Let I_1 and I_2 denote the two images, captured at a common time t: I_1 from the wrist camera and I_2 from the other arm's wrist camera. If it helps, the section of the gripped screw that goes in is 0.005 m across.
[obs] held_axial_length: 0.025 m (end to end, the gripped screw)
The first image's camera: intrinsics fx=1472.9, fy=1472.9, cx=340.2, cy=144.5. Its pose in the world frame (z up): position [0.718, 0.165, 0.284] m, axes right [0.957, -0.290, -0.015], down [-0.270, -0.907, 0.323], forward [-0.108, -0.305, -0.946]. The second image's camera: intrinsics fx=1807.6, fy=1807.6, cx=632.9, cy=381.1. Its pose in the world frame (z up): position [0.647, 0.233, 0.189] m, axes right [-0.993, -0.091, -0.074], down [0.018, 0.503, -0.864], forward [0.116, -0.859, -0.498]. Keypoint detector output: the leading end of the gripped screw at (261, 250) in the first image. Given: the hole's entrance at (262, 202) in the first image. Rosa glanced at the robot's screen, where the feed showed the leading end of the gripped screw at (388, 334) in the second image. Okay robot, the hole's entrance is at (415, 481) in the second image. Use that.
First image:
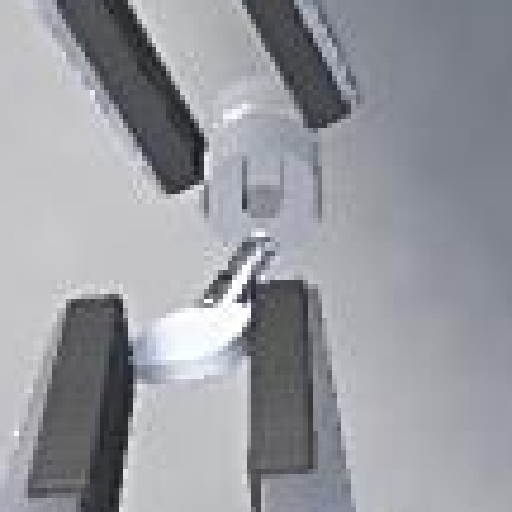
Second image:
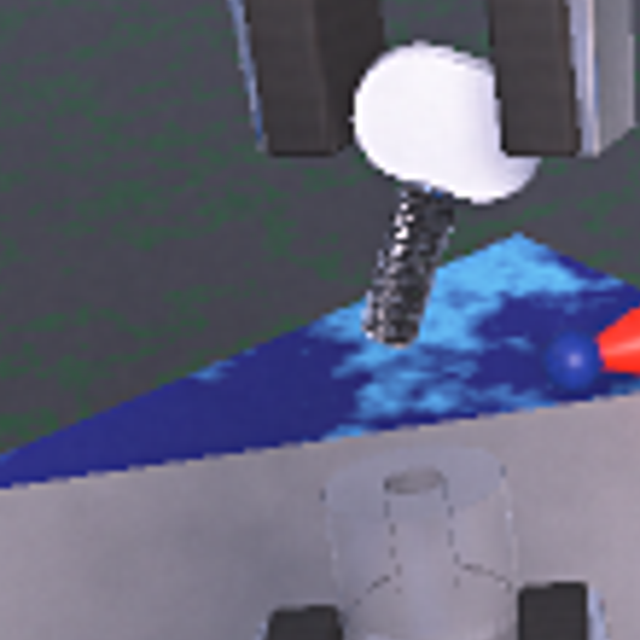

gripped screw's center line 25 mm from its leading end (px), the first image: (172, 372)
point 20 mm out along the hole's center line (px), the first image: (262, 283)
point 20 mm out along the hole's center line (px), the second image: (386, 265)
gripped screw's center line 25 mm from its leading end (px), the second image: (468, 63)
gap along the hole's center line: 1.4 cm
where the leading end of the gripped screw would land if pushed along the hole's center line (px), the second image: (408, 486)
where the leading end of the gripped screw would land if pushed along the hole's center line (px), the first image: (261, 194)

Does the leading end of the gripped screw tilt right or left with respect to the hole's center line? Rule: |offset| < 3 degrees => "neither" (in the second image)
left

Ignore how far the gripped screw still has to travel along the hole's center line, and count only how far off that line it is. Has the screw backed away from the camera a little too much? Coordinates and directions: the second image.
No

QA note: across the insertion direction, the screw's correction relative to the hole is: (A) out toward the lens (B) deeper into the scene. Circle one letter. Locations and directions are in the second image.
B

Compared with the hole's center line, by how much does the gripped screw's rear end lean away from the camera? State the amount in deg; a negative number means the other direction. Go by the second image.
-9.8

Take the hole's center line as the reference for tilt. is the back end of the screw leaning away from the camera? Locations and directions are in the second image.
no
